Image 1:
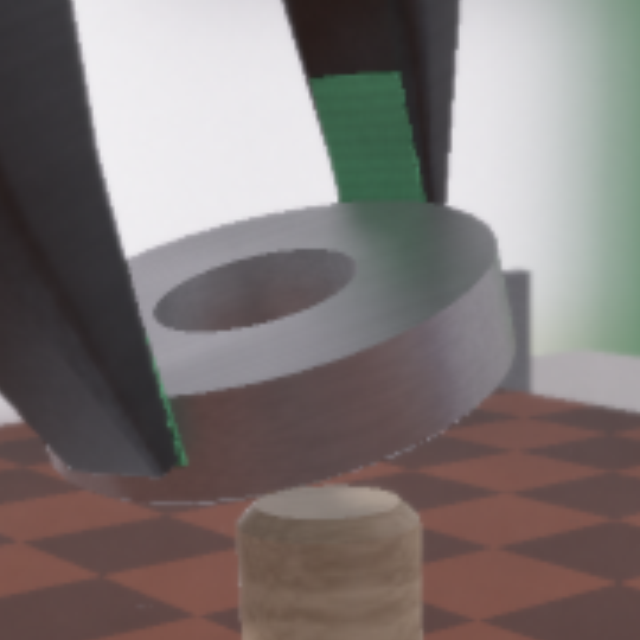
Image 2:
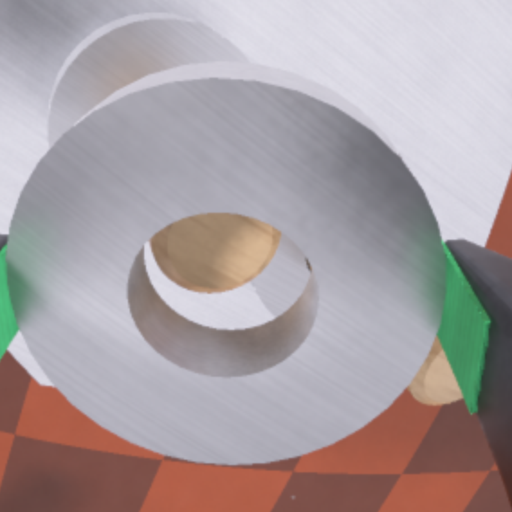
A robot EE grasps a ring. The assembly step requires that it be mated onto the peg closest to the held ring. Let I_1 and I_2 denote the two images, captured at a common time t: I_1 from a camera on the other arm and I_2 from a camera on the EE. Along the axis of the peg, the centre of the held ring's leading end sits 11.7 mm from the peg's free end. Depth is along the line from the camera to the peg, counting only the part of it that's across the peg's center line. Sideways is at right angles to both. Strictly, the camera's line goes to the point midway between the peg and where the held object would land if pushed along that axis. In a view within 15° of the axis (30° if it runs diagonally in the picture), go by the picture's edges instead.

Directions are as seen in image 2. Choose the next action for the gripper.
Tilt the ring's tail end 15° right and 10° away from the camera, pivoting on its leading end. Shift the ring 4.1 mm away from the camera. Then guide it straight on.
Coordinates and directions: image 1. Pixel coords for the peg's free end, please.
(327,501)
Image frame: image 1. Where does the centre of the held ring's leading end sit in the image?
(282,387)
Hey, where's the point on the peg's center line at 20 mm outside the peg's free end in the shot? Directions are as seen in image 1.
(320,303)
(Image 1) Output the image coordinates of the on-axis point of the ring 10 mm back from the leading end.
(256,293)
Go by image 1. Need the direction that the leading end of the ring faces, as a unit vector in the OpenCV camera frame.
[0.19, 0.83, 0.53]
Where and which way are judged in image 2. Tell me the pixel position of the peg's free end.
(220,241)
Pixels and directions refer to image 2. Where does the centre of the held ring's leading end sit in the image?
(227,258)
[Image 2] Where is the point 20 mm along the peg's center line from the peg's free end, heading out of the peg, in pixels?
(263,317)
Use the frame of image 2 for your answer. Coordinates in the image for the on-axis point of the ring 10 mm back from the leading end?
(222,298)
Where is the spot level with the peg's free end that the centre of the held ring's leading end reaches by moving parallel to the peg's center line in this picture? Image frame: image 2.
(206,219)
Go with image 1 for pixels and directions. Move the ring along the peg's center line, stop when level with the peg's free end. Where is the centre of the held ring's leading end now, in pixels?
(287,502)
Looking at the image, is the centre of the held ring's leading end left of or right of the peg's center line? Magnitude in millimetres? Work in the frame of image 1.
4.1 mm left
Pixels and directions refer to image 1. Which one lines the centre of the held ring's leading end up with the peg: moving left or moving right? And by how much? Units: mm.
4.1 mm right
